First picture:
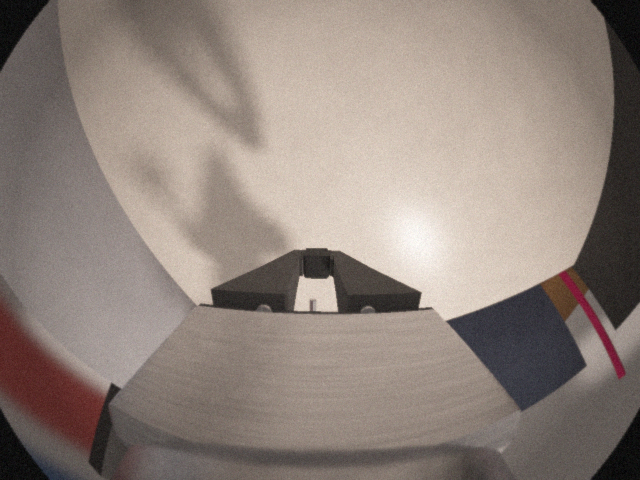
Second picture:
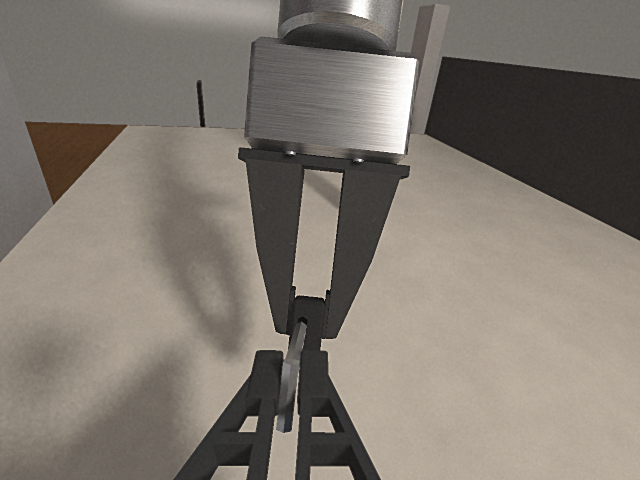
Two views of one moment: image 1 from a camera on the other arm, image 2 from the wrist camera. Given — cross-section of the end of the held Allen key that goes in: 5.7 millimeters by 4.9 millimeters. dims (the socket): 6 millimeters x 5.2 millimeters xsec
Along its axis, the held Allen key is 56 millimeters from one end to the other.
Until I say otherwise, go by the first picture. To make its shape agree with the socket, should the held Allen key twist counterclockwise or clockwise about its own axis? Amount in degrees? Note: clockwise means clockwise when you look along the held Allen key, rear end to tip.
0°
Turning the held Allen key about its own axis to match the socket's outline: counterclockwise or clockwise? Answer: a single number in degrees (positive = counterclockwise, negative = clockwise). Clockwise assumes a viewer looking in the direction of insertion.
0
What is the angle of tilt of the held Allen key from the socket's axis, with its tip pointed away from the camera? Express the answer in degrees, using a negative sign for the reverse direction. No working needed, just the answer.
0
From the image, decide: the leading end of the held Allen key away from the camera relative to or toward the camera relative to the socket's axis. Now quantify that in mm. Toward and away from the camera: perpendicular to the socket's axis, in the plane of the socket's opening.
1.9 mm toward
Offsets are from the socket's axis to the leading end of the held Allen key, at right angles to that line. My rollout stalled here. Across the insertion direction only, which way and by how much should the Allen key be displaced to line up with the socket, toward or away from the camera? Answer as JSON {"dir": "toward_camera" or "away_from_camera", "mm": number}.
{"dir": "away_from_camera", "mm": 1.9}
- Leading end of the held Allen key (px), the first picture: (312, 299)
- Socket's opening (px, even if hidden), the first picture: (312, 274)
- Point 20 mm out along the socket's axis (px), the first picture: (312, 301)
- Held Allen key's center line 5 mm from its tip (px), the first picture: (312, 305)
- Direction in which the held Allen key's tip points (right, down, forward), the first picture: [0.02, -0.99, -0.11]
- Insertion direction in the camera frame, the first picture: [0.02, -0.99, -0.11]
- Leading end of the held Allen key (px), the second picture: (301, 327)
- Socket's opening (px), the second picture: (302, 322)
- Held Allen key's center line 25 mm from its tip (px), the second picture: (297, 343)
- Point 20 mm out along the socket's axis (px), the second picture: (299, 332)
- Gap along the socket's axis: 17.9 mm
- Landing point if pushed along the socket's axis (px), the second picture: (303, 318)
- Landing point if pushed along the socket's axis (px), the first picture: (313, 275)
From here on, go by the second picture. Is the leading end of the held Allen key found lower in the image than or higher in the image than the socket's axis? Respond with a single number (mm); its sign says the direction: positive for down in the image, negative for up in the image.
-1.9
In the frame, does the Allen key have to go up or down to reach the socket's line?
It has to go down in the frame.
